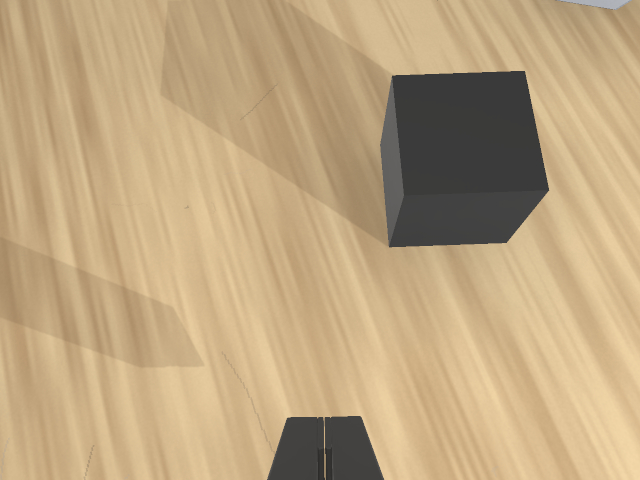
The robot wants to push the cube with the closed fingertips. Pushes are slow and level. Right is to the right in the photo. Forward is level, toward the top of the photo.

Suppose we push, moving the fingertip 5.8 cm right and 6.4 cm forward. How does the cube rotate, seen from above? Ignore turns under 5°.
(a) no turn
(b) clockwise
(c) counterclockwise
c

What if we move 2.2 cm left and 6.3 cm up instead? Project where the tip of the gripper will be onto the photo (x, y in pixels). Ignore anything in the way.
[141, 417]

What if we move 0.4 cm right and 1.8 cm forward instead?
[342, 357]
